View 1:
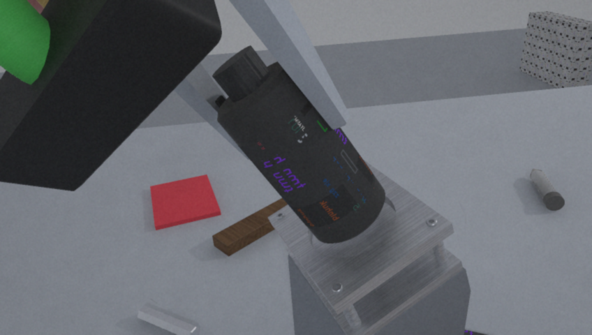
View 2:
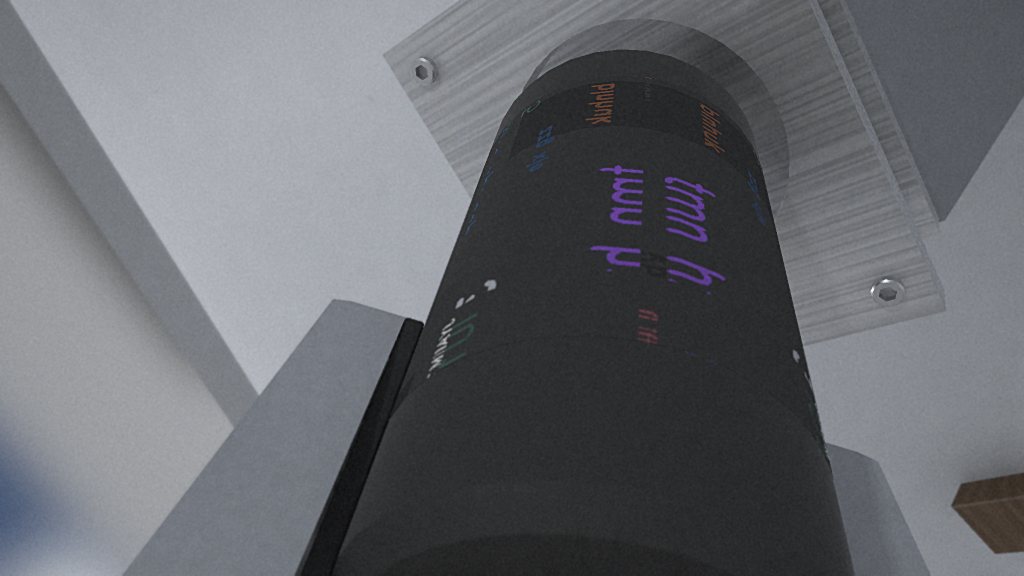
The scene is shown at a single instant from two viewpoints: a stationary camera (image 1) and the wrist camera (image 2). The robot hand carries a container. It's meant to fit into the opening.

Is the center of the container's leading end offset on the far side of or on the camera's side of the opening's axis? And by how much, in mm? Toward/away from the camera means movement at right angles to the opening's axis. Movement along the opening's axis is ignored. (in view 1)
Camera's side, 0.8 mm

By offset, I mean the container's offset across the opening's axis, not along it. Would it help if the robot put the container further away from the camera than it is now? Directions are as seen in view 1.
Yes

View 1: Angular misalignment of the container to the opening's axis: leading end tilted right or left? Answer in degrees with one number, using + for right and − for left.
13

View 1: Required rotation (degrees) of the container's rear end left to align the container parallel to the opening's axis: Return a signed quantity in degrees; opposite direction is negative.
-13

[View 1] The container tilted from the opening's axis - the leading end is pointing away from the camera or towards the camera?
Towards

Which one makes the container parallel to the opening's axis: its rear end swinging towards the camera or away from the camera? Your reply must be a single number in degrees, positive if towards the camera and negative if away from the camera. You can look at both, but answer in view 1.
9

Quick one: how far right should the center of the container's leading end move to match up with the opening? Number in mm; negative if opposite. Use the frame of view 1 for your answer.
-1.3
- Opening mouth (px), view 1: (350, 221)
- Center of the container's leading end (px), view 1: (351, 214)
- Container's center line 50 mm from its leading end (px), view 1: (284, 128)
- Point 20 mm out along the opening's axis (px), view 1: (336, 189)
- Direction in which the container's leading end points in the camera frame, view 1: [0.57, 0.72, 0.39]
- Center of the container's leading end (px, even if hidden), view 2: (621, 172)
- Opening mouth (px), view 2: (640, 165)
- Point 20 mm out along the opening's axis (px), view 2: (596, 224)
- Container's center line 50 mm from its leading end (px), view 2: (600, 442)
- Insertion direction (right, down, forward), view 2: [0.40, -0.50, 0.77]
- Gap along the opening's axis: 4.5 mm
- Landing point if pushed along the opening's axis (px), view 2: (630, 160)
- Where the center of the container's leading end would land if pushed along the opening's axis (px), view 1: (353, 221)

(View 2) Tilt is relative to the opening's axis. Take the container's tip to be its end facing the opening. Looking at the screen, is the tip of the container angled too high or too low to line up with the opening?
Too high

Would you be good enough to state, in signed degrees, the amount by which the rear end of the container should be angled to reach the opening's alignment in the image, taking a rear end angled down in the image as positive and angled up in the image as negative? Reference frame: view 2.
-5°
